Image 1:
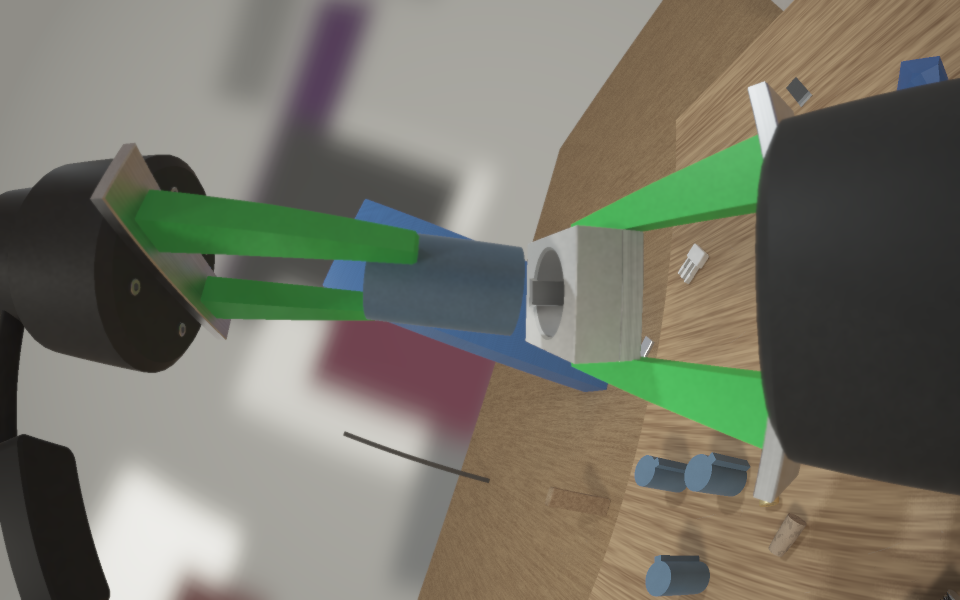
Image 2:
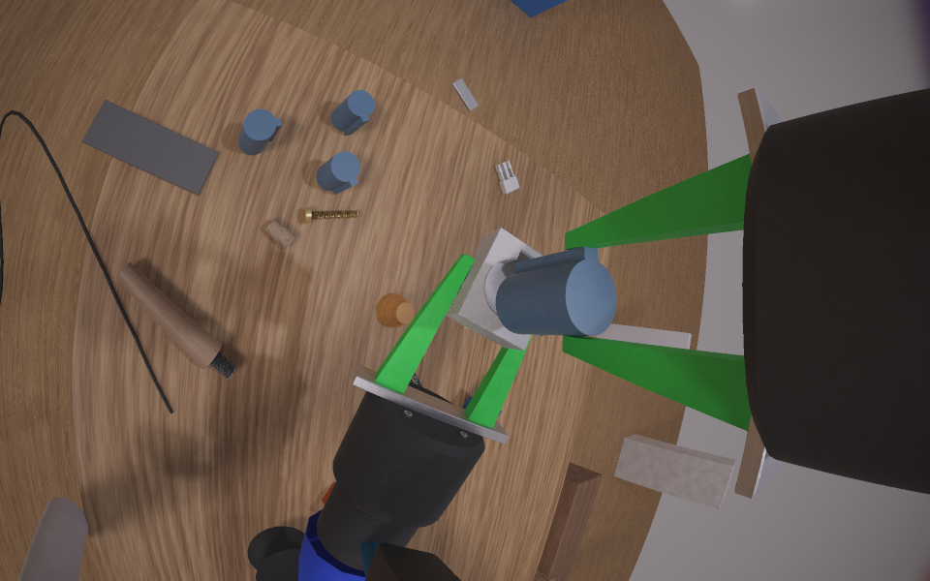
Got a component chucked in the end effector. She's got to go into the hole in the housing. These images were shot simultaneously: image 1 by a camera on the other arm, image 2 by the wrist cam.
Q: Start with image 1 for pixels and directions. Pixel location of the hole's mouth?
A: (546, 293)
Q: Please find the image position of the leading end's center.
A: (514, 291)
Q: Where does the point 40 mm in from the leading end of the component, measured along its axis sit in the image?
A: (388, 275)
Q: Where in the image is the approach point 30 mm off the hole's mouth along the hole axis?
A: (461, 292)
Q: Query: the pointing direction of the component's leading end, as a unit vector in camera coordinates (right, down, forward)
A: [0.99, 0.12, 0.13]
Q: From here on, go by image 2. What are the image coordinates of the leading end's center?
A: (521, 303)
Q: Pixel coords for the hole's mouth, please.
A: (513, 288)
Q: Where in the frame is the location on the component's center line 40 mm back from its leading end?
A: (583, 298)
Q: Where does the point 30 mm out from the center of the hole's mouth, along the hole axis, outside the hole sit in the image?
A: (545, 283)
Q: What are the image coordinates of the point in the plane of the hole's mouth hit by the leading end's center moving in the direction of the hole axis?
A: (507, 304)
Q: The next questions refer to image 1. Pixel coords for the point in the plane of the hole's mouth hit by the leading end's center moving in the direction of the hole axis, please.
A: (555, 292)
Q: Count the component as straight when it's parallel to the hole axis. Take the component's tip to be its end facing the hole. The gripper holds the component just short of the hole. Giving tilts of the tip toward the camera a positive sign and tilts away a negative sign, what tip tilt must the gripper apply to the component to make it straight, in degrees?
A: -4.0°
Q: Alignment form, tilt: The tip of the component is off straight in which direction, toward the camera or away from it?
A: The tip is off straight by 4.0° toward the camera.
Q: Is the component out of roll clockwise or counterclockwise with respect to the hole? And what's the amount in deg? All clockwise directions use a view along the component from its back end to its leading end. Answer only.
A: counterclockwise, 27.2°
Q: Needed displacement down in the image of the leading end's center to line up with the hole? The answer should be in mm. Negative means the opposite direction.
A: 0.6
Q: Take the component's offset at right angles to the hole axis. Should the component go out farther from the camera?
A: Yes
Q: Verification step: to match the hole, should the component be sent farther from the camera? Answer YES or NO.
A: YES
